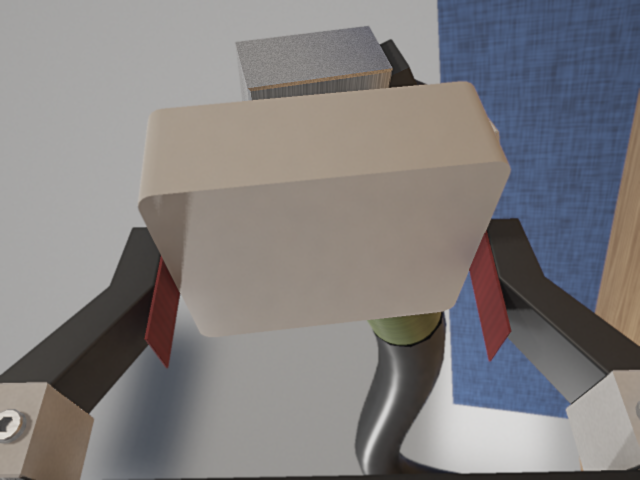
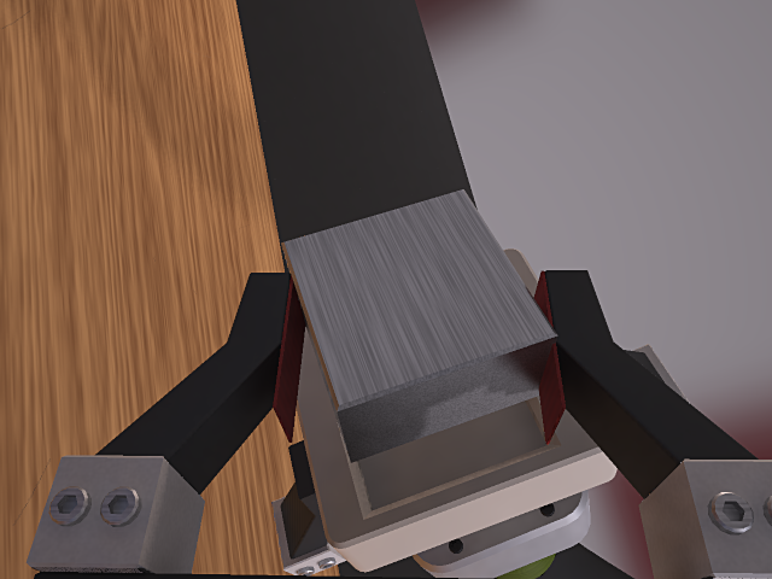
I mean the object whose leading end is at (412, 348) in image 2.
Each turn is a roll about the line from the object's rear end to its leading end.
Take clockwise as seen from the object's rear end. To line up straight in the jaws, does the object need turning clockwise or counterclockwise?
Clockwise
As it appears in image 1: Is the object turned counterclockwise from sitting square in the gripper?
No
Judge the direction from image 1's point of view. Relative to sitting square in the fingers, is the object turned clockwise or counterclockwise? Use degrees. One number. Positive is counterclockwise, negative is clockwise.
-21
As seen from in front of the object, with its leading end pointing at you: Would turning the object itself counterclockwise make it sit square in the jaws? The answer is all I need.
Yes
